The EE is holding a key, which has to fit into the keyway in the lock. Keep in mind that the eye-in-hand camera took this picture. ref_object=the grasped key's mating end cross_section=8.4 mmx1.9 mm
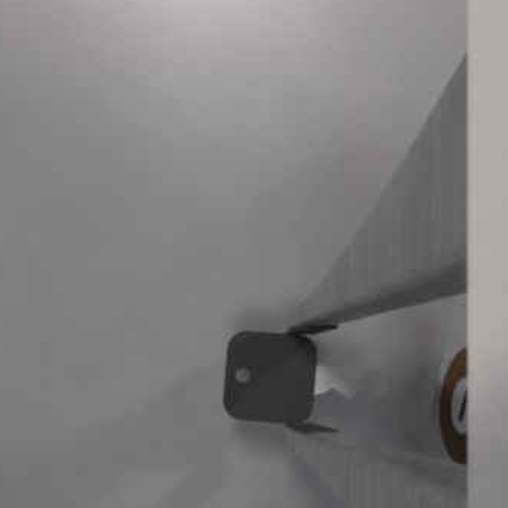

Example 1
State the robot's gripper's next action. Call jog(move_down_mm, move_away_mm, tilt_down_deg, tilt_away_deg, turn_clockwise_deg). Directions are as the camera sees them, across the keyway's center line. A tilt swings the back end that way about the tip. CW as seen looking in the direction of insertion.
jog(3.3, -3.9, 0, 0, 20)
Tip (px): (386, 386)
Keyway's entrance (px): (463, 405)
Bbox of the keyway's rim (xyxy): [458, 388, 469, 422]
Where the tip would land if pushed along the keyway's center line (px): (458, 392)
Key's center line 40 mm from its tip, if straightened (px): (237, 374)
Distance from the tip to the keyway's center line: 5 mm
